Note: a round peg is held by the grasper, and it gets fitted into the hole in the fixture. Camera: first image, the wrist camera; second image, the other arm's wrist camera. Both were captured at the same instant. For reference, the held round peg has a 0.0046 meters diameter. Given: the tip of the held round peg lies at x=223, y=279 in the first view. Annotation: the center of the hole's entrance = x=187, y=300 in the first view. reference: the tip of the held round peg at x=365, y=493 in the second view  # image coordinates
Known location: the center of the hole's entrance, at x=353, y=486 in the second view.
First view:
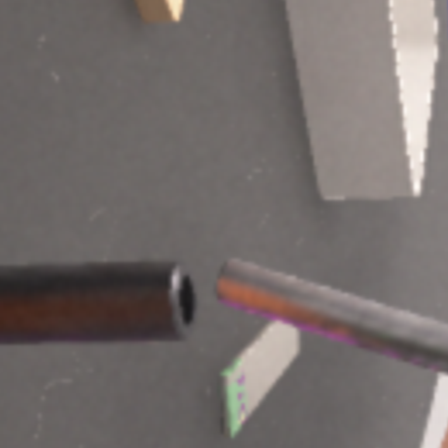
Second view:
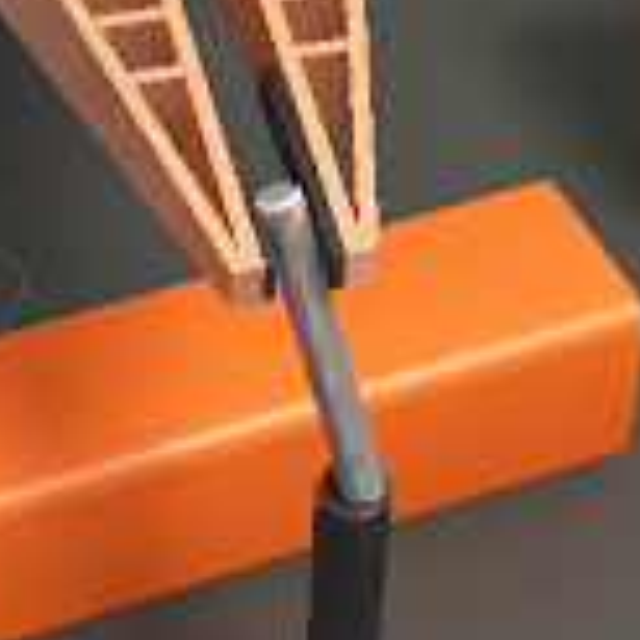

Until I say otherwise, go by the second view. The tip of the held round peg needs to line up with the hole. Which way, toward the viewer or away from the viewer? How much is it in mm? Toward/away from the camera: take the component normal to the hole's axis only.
Away, 3.4 mm
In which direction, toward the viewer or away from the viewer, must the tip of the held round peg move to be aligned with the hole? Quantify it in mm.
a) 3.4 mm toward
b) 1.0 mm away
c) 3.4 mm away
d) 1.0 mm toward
c
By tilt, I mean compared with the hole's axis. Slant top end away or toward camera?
toward
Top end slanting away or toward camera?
away
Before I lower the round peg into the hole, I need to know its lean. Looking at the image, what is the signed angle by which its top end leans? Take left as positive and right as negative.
16°
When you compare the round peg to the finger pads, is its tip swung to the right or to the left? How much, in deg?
Right, 12°
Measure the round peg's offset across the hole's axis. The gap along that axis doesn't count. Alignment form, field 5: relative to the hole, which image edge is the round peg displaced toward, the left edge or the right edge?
Right edge
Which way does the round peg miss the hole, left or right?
right
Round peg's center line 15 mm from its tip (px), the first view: x=361, y=323
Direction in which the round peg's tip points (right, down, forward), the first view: [-0.94, -0.27, 0.19]
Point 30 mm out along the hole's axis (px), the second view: x=366, y=283
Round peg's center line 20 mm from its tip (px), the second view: x=319, y=337
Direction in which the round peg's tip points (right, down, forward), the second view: [0.29, 0.82, 0.49]
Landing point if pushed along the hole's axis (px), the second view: x=364, y=511
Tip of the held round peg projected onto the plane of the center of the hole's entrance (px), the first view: x=195, y=280
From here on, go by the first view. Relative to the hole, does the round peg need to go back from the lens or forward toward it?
Forward toward the lens, 3.0 mm.
